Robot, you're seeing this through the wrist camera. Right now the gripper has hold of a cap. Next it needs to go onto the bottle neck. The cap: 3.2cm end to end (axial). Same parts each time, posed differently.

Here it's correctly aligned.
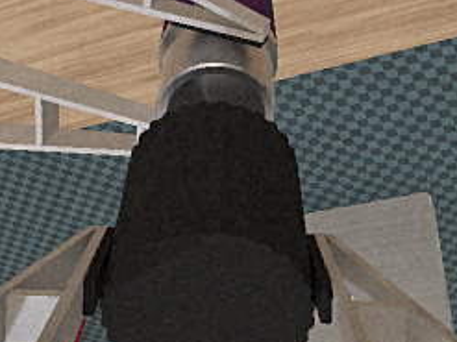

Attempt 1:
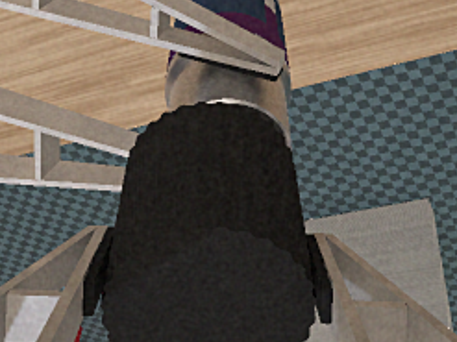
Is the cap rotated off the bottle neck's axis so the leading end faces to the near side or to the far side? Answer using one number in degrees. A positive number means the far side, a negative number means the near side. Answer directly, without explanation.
1
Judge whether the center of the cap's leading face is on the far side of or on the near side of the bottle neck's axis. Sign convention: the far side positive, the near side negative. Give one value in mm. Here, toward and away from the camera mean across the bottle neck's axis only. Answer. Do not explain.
-0.9
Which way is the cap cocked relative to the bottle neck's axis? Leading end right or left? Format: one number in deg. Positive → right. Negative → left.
-1
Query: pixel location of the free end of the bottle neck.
(227, 155)
